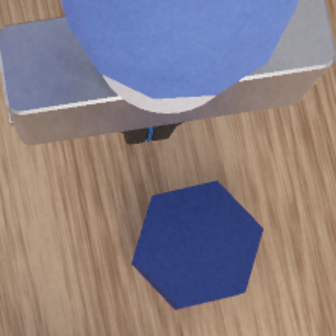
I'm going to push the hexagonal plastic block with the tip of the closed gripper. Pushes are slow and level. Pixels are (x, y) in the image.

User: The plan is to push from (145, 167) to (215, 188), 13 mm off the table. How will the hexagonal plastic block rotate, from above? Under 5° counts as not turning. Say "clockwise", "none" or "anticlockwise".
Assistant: clockwise
